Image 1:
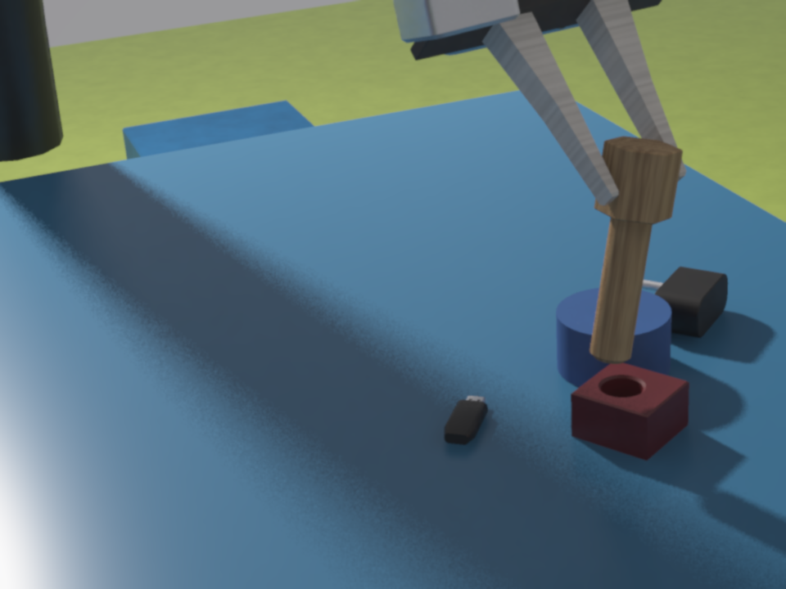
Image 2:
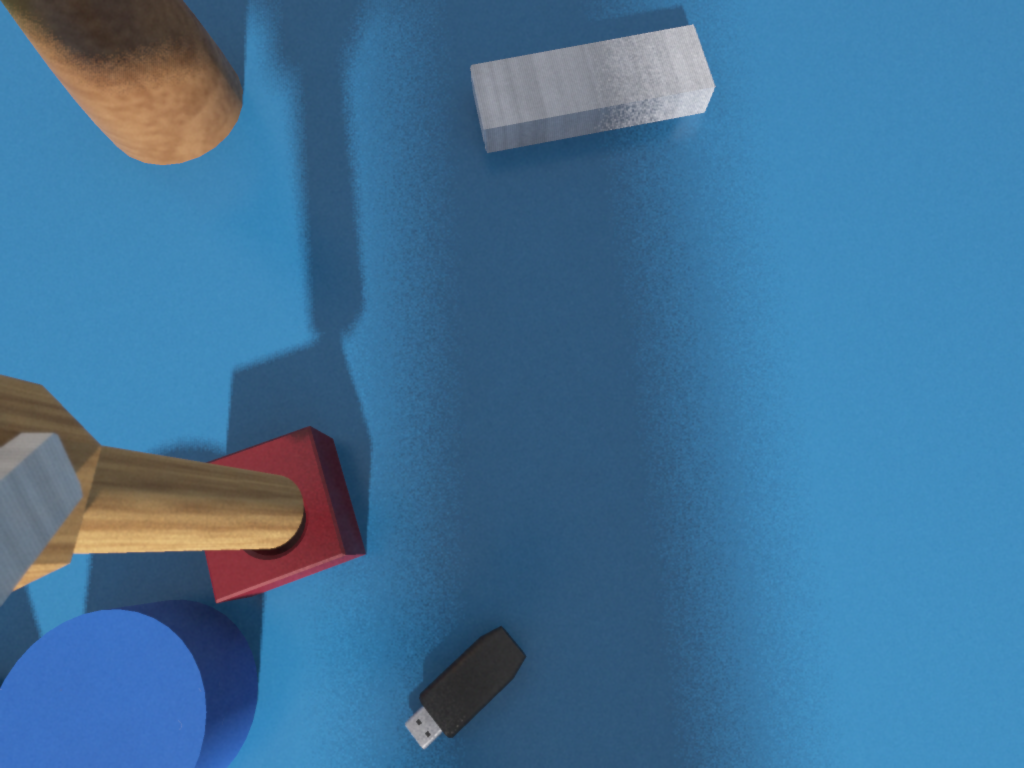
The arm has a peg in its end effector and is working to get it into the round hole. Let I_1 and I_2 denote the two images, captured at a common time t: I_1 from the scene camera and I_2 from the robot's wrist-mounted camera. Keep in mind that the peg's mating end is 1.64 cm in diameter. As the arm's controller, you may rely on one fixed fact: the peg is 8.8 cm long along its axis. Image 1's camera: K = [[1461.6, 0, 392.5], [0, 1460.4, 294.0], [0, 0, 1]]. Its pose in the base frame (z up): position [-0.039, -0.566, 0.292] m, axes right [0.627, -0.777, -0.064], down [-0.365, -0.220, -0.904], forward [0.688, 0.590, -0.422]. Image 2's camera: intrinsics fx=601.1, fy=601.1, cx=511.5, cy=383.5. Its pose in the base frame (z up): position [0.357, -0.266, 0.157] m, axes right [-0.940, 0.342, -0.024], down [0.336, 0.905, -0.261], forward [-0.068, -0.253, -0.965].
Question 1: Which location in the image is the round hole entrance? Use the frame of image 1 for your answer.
[622, 386]
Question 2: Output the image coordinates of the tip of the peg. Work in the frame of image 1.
[609, 358]
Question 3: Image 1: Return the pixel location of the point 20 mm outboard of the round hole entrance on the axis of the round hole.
[622, 342]
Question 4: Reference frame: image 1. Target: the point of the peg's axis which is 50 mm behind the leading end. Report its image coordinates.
[628, 239]
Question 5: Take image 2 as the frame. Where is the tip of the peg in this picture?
[276, 511]
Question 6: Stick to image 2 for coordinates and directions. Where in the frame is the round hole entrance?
[271, 520]
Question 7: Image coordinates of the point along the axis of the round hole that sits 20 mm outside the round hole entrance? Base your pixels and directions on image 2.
[234, 517]
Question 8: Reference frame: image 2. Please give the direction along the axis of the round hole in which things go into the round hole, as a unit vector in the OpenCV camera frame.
[0.02, 0.26, 0.97]
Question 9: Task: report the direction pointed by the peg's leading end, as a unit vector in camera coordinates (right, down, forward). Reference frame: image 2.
[0.22, 0.24, 0.94]
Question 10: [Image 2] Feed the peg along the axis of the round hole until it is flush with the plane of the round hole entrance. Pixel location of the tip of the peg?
[301, 514]
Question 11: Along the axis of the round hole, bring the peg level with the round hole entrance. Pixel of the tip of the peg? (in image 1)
[609, 392]
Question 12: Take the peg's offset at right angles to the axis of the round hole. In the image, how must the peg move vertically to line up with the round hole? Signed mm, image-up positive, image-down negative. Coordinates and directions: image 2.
-2 mm
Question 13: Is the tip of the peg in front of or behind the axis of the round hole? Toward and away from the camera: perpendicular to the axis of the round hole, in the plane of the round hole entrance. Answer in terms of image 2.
in front
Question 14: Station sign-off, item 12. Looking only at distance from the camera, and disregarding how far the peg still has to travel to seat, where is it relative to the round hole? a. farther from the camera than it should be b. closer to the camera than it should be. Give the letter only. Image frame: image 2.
b
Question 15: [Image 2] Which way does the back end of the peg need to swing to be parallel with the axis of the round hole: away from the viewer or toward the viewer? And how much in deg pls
toward, 11.5 degrees
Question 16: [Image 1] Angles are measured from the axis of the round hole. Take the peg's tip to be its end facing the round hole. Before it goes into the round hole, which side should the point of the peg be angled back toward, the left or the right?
It should be angled back toward the right.
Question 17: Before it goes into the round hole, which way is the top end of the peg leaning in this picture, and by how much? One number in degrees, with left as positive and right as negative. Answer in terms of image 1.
-8.5°
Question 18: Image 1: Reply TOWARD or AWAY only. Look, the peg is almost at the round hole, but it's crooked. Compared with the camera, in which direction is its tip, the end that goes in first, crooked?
TOWARD
